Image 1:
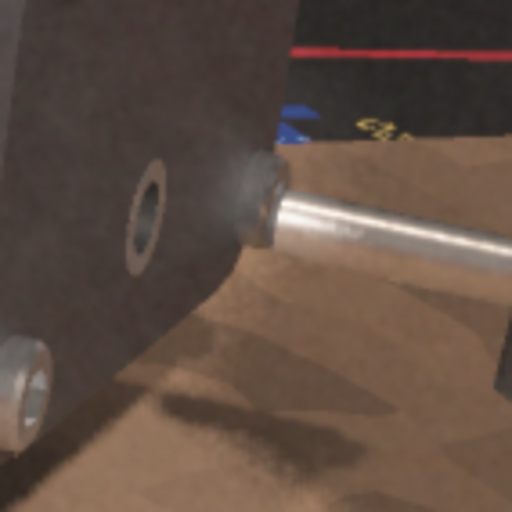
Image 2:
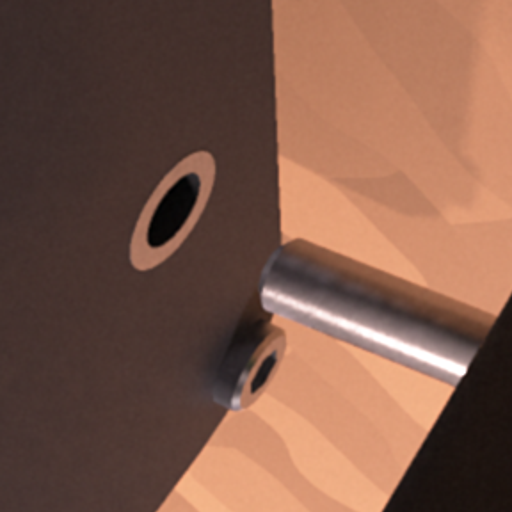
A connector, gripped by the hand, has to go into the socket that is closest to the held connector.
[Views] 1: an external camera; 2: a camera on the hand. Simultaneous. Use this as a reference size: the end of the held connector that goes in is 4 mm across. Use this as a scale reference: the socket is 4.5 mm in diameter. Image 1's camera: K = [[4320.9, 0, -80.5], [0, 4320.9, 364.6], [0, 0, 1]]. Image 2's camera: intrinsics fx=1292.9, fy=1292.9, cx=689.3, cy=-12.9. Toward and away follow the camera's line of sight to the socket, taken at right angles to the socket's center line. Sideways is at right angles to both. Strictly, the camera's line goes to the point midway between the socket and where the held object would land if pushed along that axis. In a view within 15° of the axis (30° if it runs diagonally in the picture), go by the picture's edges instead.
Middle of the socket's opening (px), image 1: (145, 217)
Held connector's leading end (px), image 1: (271, 219)
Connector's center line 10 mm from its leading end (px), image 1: (438, 256)
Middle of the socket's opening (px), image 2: (173, 209)
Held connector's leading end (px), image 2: (274, 270)
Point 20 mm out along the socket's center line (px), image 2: (498, 370)
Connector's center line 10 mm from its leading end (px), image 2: (445, 338)
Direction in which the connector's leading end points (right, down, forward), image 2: [-0.93, -0.31, 0.18]
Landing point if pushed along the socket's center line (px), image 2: (157, 212)
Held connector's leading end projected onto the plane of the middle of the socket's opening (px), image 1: (154, 194)
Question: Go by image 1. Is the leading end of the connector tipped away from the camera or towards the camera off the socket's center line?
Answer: Towards
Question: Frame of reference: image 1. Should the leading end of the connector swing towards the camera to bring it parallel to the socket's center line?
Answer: No
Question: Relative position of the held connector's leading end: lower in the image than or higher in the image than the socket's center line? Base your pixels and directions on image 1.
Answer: Higher
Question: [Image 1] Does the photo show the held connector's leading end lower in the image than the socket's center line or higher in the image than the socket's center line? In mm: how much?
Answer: Higher, 1 mm
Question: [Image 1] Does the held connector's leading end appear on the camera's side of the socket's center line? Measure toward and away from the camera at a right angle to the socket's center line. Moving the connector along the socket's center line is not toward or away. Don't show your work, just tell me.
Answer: No
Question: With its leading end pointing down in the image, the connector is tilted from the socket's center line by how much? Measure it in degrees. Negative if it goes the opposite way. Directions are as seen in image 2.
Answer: 4
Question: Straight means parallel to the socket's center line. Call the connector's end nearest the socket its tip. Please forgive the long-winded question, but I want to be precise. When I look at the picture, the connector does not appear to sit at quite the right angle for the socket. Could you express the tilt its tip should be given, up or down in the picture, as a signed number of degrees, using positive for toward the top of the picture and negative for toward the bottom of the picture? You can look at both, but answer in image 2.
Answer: +4°
